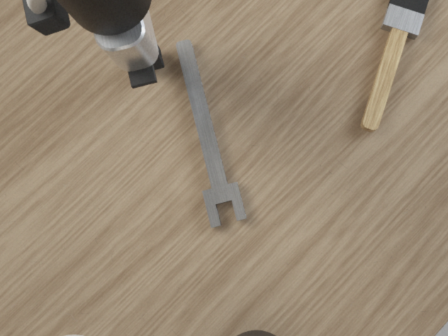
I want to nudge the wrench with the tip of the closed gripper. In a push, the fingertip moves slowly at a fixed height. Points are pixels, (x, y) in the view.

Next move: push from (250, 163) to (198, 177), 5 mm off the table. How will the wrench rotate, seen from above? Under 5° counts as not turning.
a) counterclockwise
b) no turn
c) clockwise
c
